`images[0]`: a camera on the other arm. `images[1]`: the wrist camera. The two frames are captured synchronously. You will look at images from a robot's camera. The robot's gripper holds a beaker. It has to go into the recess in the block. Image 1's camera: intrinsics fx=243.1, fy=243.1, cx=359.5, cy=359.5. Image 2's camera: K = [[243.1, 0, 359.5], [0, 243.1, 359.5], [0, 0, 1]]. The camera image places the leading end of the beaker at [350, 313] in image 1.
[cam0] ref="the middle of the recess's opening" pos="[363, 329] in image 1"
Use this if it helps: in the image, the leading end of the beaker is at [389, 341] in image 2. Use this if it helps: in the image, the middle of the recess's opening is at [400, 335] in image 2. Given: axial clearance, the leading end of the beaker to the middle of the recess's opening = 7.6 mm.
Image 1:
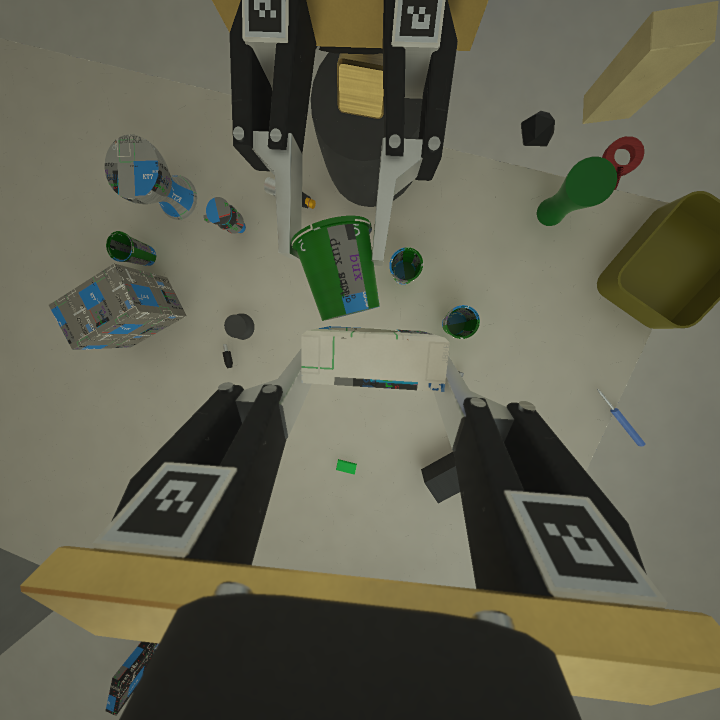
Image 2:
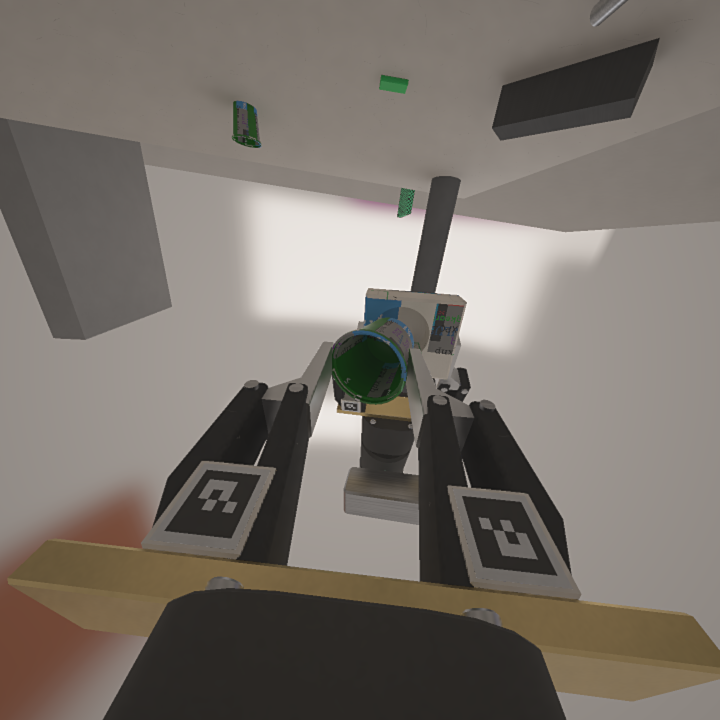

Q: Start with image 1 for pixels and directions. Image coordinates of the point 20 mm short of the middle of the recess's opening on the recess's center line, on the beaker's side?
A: [365, 288]
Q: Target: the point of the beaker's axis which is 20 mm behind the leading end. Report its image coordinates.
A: [340, 272]
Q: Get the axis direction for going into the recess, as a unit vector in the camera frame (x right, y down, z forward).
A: [-0.05, 0.98, 0.18]
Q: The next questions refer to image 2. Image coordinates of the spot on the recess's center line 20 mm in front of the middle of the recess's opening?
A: [401, 348]
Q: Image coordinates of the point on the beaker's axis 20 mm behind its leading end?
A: [377, 355]
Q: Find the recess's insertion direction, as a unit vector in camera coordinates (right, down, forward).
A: [0.11, -0.45, 0.89]
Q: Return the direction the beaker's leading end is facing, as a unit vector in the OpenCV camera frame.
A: [0.39, -0.41, 0.82]
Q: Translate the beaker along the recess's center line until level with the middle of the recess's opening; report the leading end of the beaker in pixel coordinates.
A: [389, 337]
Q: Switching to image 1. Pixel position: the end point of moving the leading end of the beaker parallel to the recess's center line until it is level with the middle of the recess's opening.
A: [350, 329]
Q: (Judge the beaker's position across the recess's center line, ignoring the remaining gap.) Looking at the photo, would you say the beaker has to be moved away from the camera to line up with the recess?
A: Yes
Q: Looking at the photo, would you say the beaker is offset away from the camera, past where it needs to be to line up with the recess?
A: No
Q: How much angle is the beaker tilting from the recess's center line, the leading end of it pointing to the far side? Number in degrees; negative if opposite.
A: -0.7
